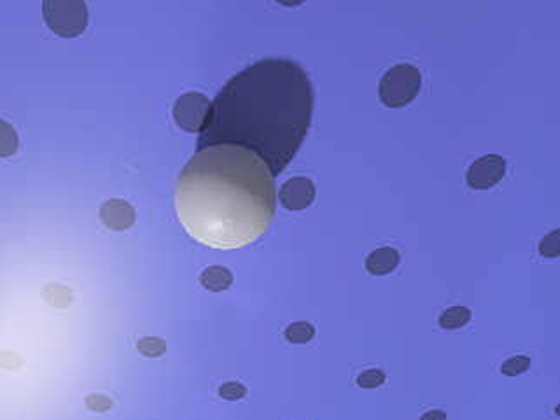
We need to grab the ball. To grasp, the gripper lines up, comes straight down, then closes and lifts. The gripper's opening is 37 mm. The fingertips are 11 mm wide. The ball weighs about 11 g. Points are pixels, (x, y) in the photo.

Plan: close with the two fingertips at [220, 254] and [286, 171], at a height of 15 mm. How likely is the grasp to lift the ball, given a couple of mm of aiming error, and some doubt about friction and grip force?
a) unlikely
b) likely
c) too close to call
c
